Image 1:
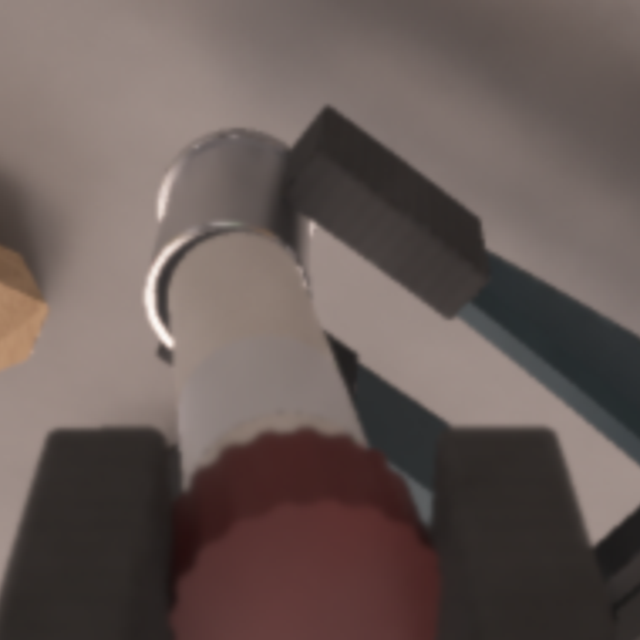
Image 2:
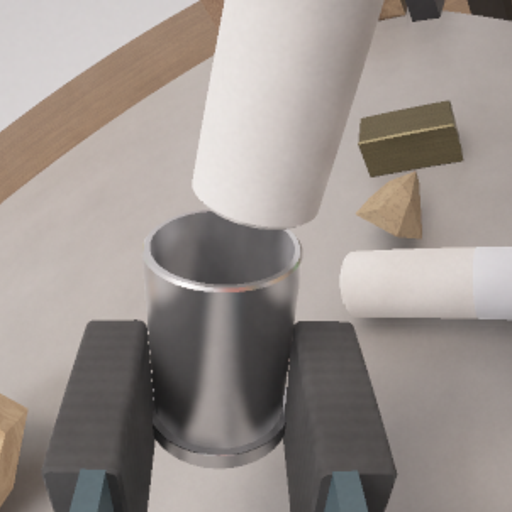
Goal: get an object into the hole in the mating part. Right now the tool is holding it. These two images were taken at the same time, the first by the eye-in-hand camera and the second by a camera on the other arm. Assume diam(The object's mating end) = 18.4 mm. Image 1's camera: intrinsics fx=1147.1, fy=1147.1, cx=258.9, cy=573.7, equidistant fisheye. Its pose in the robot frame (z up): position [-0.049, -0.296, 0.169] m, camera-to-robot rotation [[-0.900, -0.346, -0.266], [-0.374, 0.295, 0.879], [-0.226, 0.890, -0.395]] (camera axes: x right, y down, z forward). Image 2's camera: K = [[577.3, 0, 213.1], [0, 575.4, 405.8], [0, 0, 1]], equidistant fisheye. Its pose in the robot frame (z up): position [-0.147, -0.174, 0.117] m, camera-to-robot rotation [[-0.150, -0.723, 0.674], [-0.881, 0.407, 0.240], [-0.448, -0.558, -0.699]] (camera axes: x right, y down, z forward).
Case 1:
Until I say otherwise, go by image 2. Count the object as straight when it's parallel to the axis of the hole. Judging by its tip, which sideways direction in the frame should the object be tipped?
Right
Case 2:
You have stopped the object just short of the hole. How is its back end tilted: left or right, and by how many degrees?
Right, 9°
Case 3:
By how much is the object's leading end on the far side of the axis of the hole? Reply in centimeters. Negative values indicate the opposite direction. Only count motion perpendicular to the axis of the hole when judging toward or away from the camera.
0.14
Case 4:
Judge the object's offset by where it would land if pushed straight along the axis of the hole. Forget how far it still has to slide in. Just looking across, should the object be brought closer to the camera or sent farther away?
closer
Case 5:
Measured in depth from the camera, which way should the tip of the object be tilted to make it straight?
Toward the camera
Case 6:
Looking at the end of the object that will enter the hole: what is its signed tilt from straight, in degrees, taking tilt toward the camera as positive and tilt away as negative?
-2°
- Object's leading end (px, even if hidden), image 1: (236, 294)
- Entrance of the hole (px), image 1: (227, 299)
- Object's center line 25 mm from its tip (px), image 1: (254, 371)
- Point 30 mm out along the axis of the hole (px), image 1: (214, 412)
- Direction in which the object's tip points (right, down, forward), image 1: [-0.10, -0.57, 0.81]
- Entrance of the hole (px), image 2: (222, 243)
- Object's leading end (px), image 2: (255, 198)
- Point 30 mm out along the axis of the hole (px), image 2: (226, 43)
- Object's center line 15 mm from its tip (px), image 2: (278, 103)
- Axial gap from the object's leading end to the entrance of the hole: 0.71 cm
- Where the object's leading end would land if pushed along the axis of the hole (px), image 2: (252, 240)
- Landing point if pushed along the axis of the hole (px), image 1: (238, 271)
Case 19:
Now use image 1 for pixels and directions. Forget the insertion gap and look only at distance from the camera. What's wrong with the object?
Too close to the camera.
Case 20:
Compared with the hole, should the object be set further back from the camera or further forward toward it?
Further back
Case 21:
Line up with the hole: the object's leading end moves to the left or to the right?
Left
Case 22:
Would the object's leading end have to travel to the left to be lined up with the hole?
Yes
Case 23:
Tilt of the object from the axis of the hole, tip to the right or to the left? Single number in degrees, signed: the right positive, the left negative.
-7
